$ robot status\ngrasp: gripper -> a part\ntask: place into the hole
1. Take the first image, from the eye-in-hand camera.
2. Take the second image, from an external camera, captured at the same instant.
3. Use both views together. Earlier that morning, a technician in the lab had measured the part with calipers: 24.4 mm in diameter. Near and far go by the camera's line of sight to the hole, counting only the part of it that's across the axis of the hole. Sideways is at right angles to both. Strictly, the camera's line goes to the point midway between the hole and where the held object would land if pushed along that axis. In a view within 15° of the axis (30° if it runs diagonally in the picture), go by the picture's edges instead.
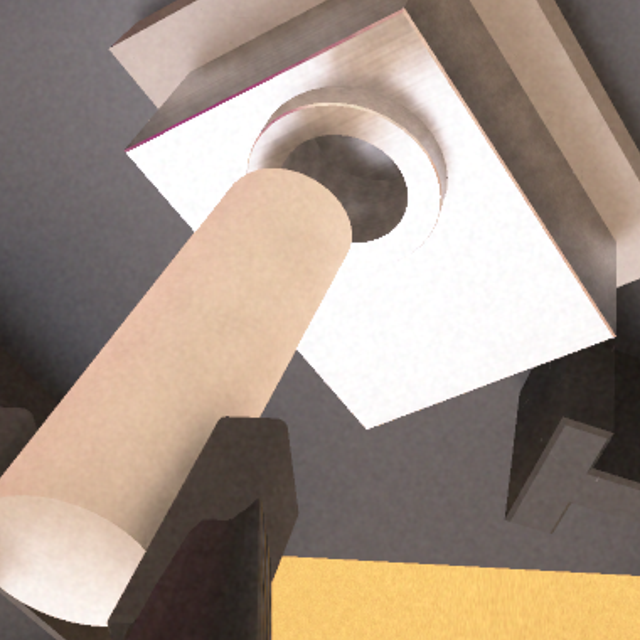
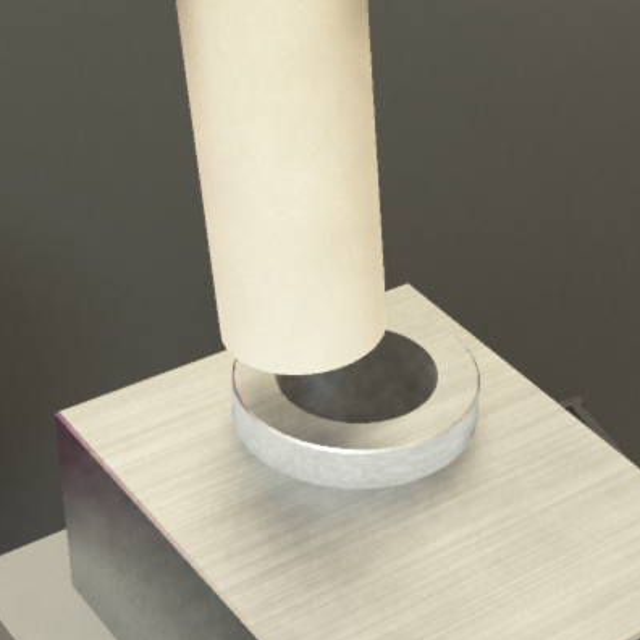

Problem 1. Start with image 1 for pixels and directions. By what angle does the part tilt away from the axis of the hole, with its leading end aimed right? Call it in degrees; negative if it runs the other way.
4
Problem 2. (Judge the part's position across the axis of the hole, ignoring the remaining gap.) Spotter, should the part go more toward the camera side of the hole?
Yes
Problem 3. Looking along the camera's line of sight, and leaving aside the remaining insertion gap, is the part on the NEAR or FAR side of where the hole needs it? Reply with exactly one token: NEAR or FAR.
FAR
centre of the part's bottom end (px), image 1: (287, 224)
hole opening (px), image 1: (344, 191)
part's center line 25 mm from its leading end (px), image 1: (231, 309)
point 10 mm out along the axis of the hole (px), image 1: (331, 220)
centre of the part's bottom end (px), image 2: (304, 324)
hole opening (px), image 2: (357, 372)
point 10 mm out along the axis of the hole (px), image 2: (358, 319)
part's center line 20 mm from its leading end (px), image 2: (292, 208)
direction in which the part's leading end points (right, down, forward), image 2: [0.00, 0.79, 0.61]
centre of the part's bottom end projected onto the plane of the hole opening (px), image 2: (303, 380)
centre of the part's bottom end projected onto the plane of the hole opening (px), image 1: (302, 195)
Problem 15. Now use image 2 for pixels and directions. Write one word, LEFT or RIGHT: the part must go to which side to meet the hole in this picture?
RIGHT
